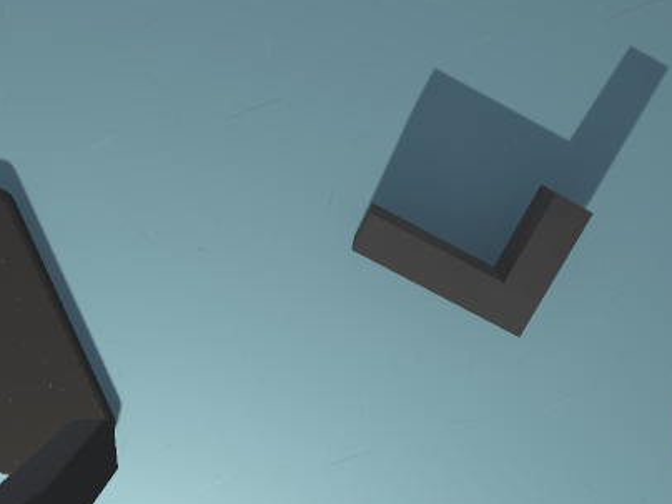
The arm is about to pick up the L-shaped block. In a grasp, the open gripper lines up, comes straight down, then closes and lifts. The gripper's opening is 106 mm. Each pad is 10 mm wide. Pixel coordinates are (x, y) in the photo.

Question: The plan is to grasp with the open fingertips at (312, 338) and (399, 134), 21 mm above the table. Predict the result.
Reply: It's held firmly, and lifts cleanly.
